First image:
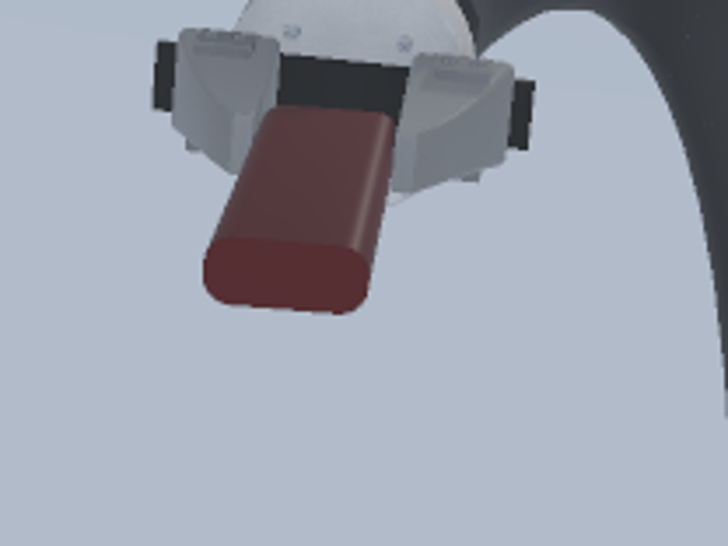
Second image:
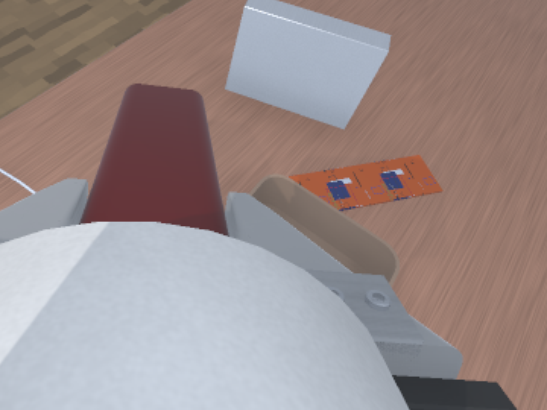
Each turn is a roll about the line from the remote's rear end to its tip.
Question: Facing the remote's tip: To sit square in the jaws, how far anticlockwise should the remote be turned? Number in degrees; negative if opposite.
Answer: -1
